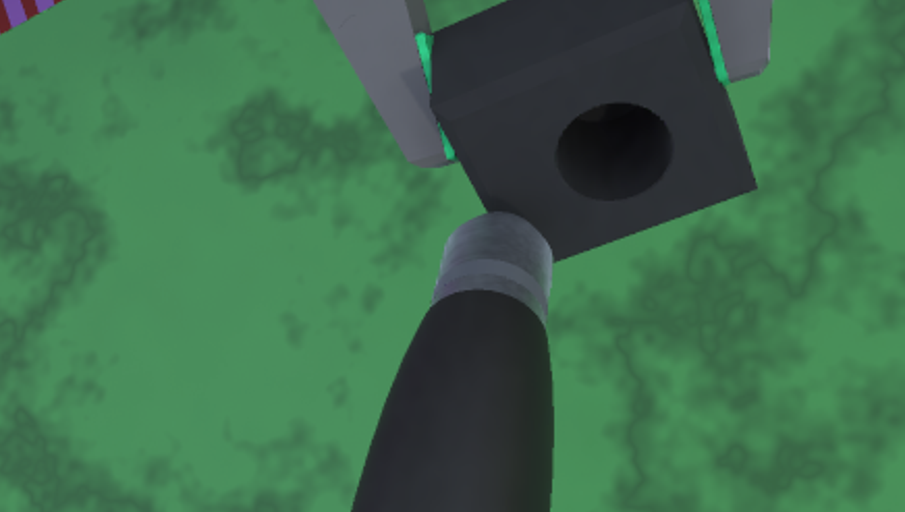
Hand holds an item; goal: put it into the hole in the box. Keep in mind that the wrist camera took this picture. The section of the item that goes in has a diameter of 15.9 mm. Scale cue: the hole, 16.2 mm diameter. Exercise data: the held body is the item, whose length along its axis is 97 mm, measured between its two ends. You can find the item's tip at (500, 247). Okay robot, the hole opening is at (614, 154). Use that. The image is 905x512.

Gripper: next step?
Tilt the item's back end 8° right and 3° to the far side, pivoting on its tip. Shift the item 17.4 mm right and 11.0 mm to the near side. Then guide it straight in.

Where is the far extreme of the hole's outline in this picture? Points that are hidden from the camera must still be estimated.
(617, 201)

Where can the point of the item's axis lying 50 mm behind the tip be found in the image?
(455, 493)

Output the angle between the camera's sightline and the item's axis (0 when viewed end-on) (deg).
36°

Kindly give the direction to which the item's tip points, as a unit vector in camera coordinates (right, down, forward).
[0.16, -0.65, 0.74]

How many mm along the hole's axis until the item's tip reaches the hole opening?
3.6 mm

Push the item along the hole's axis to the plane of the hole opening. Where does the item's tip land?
(499, 232)

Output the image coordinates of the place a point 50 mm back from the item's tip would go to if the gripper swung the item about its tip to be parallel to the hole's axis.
(514, 503)
